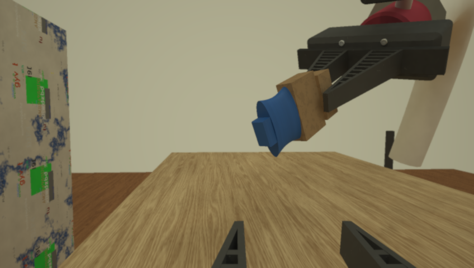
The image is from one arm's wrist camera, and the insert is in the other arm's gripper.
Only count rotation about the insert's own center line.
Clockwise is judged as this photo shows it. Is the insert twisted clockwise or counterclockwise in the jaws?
Counterclockwise

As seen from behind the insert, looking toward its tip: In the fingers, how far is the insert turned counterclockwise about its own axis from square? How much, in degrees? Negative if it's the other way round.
-12.2

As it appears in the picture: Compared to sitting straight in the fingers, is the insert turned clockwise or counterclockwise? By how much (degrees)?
12.2° counterclockwise

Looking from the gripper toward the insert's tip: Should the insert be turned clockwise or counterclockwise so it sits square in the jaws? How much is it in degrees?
12.2° counterclockwise
